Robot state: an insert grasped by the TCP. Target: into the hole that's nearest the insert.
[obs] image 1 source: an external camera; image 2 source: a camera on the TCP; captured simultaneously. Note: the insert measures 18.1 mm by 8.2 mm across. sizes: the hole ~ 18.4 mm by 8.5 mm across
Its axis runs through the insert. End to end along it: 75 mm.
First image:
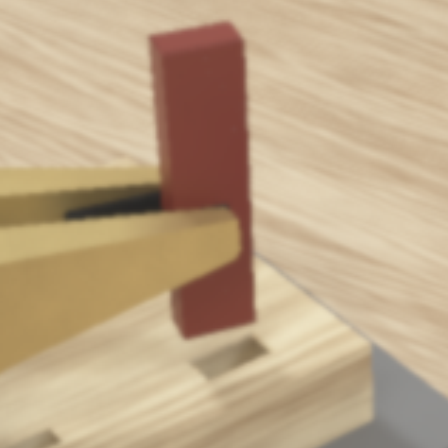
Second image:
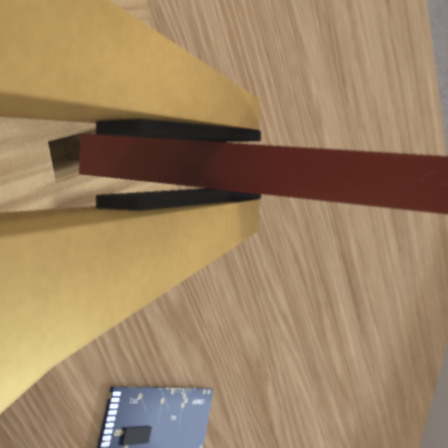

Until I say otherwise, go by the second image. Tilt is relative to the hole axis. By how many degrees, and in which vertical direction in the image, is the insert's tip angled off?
4° up
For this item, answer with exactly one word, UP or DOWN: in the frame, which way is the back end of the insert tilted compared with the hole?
DOWN
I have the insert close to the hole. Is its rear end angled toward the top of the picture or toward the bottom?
Bottom
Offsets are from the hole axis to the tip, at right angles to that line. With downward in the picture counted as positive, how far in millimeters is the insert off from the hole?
+0.8 mm
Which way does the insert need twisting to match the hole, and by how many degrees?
Counterclockwise, 14°
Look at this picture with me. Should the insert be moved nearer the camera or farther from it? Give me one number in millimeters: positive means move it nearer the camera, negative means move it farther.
-3.6 mm
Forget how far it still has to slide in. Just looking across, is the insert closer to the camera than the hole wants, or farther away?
closer
